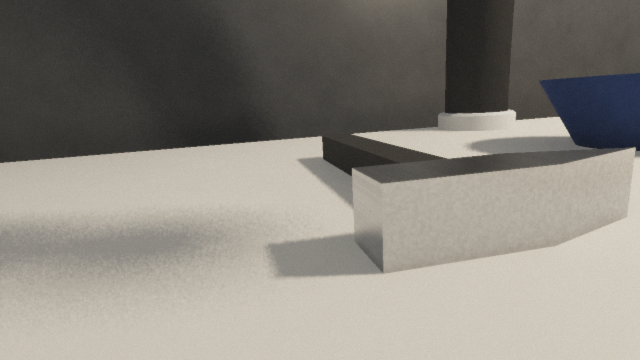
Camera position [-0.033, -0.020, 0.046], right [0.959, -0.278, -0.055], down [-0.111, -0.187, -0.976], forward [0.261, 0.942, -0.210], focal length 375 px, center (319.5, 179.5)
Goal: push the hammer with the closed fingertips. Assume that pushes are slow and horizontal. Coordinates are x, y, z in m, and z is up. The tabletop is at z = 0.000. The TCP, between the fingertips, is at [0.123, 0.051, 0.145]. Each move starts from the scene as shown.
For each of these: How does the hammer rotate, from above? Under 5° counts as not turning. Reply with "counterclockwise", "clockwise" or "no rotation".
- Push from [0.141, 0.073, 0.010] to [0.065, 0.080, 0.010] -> clockwise
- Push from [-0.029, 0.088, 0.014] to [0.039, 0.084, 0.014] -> no rotation
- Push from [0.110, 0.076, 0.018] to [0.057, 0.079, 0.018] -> clockwise
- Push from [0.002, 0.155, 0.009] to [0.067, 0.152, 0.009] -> clockwise
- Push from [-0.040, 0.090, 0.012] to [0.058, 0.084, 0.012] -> no rotation
